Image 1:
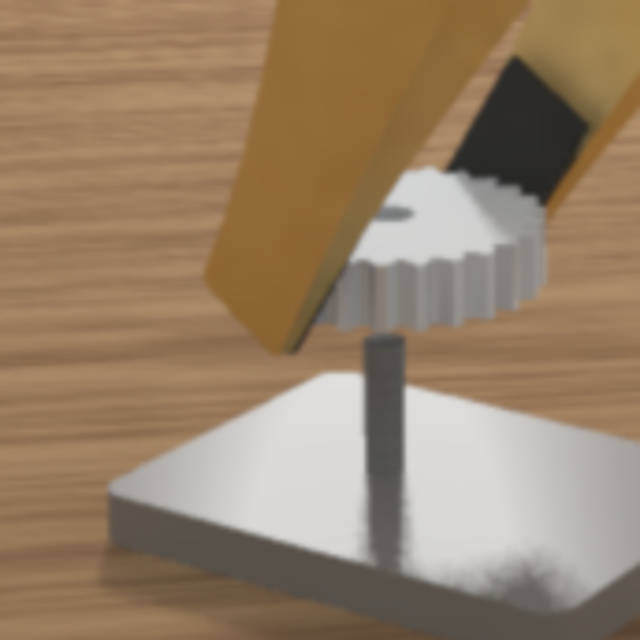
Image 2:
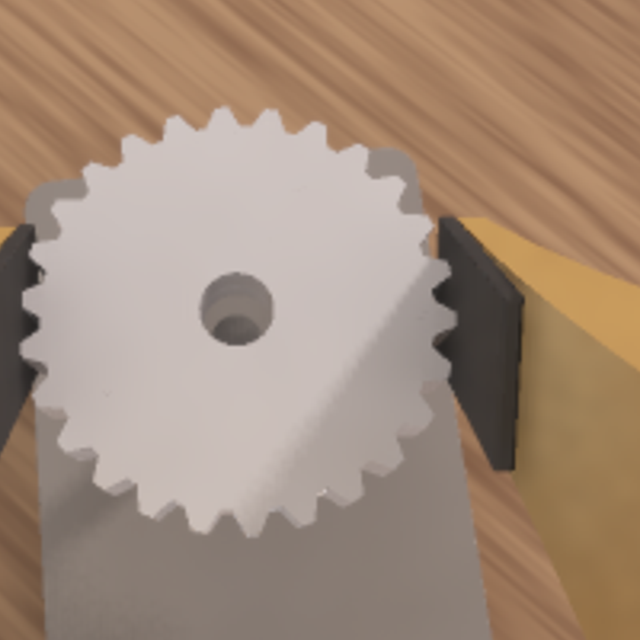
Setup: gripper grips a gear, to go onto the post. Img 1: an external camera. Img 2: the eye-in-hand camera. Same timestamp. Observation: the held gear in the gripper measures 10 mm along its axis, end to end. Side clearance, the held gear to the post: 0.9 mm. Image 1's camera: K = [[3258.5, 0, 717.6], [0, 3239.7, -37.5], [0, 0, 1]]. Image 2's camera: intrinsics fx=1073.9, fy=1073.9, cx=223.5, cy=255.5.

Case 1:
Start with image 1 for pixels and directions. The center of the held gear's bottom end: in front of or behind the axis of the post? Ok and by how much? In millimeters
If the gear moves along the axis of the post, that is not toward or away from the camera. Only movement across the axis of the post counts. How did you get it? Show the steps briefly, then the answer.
Leading end at (388, 278), post at (384, 339)
Gap along the axis ≈ 10.3 mm
Pushed straight on, it lands at (389, 340)
Its miss has a component of 1.0 px toward the viewer
Scale that way ≈ 2.25 px/mm
Offset = 1.0 / 2.25 = 0.4 mm
=> in front, 0.4 mm
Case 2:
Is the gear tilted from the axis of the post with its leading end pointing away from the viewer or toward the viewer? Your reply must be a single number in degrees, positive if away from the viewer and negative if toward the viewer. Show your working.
Leading end at (388, 278)
10 mm back along its center line: (388, 216)
If it were straight, that would be at (388, 216)
The difference has a component of 0.0 px away from the viewer
At about 2.04 px/mm, that's 0.0 / 2.04 = 0.0 mm
Its upper end leans asin(0.0 / 10) = 0° that way
=> 0
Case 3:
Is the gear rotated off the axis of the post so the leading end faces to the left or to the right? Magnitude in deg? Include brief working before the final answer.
Leading end at (388, 278)
10 mm back along its center line: (388, 216)
If it were straight, that would be at (388, 216)
The difference has a component of 0.2 px to the right
At about 6.53 px/mm, that's 0.2 / 6.53 = 0.0 mm
Its upper end leans asin(0.0 / 10) = 0° that way
=> 0 degrees
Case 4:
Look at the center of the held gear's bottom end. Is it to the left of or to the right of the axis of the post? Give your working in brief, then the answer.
Leading end at (388, 278), post at (384, 339)
Gap along the axis ≈ 10.3 mm
Pushed straight on, it lands at (389, 340)
Its miss has a component of 4.8 px to the right
Scale that way ≈ 6.47 px/mm
Offset = 4.8 / 6.47 = 0.7 mm
=> right
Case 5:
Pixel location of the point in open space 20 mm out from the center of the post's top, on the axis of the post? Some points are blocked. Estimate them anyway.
(383, 218)
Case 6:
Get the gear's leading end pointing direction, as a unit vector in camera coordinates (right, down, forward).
[-0.02, 0.97, 0.24]
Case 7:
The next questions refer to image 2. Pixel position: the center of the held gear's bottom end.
(237, 328)
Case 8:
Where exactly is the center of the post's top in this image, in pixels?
(236, 339)
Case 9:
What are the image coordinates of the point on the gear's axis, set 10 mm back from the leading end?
(236, 309)
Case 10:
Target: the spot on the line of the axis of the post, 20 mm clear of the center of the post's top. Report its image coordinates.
(235, 303)
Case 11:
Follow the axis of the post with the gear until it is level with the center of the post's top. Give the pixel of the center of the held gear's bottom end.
(237, 345)
